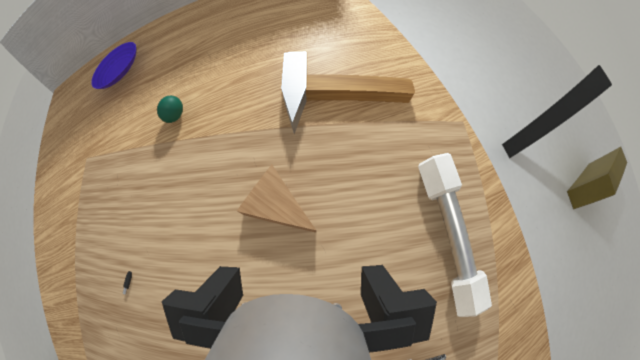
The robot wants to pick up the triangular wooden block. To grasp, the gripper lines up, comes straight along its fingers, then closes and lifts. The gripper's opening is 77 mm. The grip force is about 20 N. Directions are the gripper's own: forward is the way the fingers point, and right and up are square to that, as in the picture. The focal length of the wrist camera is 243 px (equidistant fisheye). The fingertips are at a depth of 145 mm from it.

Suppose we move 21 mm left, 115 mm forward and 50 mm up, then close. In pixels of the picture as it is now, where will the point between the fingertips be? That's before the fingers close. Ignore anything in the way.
[284, 190]

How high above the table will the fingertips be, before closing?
18 mm

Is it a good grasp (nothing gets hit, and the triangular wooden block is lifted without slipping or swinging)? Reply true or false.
false

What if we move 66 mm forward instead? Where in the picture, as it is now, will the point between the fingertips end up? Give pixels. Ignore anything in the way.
[304, 250]

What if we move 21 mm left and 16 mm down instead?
[269, 302]

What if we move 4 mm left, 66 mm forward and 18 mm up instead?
[299, 231]

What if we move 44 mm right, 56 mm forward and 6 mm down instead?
[355, 258]
